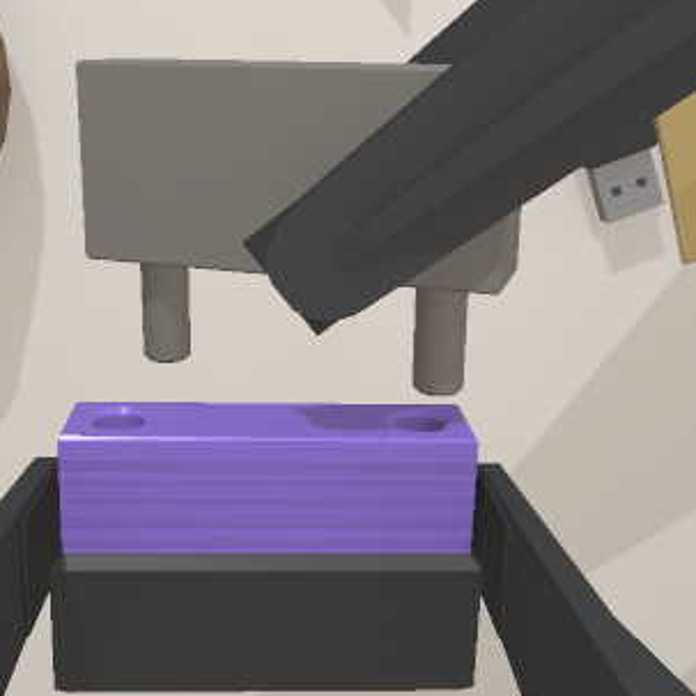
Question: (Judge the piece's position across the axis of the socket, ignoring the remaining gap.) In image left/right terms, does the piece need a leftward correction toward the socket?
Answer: Yes
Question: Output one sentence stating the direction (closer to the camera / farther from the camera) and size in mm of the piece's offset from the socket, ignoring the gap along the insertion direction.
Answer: The piece is 7.6 mm farther from the camera.
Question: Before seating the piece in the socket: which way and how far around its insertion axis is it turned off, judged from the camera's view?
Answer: clockwise 22°
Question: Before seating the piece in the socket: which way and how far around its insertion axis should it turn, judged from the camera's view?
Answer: counterclockwise 22°
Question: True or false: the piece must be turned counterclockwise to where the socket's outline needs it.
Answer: True
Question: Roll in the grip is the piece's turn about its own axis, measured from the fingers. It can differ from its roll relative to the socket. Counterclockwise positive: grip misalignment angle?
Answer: -23°
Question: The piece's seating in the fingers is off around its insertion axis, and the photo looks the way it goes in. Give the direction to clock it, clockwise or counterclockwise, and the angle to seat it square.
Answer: counterclockwise, 23°
